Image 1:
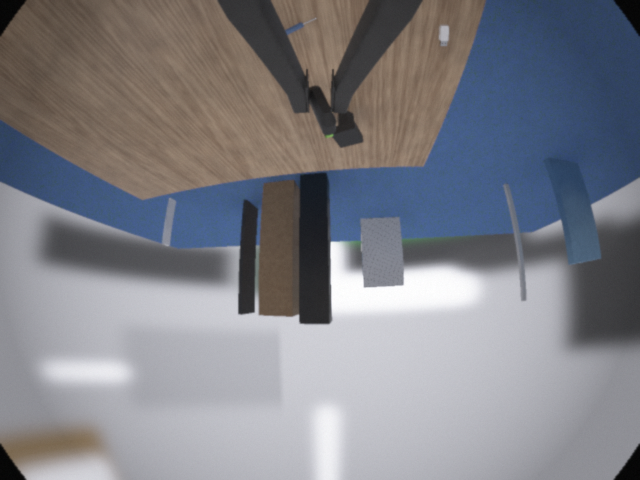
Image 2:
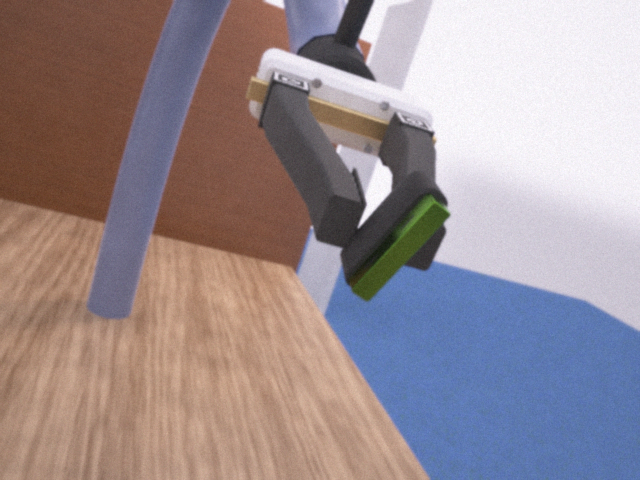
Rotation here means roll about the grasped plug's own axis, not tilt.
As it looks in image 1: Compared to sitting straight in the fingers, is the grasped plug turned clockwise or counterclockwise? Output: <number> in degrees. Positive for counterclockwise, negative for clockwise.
+20
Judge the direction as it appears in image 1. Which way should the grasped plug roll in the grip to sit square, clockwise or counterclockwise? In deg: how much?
clockwise, 20°
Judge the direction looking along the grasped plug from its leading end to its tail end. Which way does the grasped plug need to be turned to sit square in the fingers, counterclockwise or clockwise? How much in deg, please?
counterclockwise, 20°
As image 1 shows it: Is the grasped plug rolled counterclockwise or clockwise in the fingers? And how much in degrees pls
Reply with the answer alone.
counterclockwise, 20°
